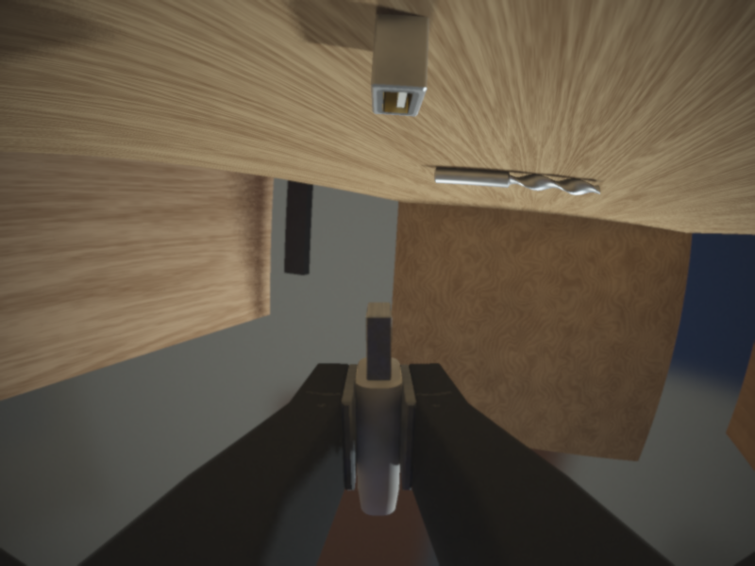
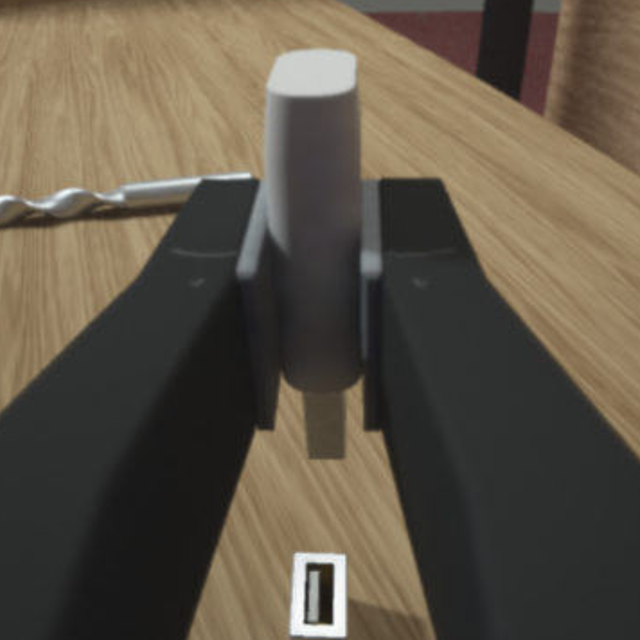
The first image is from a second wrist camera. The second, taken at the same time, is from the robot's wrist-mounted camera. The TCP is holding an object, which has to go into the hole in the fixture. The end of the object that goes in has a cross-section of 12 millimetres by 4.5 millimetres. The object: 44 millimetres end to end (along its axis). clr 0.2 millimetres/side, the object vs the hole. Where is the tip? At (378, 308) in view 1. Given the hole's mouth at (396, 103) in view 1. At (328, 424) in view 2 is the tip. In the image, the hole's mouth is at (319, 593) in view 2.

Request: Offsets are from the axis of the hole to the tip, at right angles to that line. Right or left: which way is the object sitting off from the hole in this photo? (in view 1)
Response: left
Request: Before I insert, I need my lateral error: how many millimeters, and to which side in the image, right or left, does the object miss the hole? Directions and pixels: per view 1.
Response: 1.0 mm, left
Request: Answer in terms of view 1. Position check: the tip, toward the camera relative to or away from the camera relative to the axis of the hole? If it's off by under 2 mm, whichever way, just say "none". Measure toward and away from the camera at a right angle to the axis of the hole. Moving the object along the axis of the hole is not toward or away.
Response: none
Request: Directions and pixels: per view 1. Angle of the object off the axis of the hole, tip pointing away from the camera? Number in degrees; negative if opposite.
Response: 1
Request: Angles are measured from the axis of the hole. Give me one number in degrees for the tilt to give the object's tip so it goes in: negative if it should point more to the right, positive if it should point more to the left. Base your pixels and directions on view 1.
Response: -3°
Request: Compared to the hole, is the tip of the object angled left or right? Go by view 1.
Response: Left.
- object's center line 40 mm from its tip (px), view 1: (378, 482)
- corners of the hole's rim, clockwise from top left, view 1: (383, 91), (413, 93), (407, 113), (382, 111)
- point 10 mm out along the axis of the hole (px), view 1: (393, 156)
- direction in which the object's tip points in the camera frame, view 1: [0.00, -0.99, -0.15]
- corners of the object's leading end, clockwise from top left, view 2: (312, 391), (346, 391), (346, 460), (307, 460)
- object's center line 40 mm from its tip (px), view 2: (314, 113)
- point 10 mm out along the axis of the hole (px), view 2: (319, 559)
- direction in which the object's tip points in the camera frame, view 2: [-0.03, 0.87, 0.49]
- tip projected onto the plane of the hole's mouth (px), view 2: (325, 588)
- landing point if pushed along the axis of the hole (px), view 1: (390, 104)
